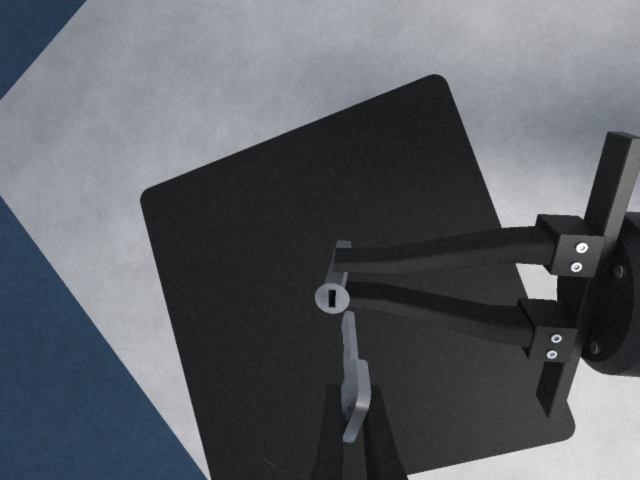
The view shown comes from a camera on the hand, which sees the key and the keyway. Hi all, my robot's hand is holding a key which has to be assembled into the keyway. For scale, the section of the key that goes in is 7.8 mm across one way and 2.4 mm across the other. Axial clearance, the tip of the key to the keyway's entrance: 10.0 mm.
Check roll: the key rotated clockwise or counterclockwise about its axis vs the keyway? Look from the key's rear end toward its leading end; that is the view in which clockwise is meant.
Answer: Clockwise
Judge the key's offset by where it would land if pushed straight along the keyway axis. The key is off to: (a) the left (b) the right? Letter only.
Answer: b
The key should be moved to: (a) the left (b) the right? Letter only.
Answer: a
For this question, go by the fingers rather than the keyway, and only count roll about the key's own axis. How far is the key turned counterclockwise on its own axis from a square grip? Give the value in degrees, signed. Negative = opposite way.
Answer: -15.1
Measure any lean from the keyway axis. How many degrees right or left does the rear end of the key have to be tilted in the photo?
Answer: 7.7° left.
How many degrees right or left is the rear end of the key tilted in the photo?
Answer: 7.7° right.
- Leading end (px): (347, 315)
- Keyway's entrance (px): (332, 298)
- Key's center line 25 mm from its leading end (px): (350, 359)
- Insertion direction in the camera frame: [0.15, -0.39, 0.91]
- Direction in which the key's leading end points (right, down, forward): [0.02, -0.40, 0.92]
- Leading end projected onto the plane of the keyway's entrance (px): (349, 301)
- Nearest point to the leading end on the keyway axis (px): (328, 312)
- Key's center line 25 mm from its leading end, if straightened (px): (339, 358)
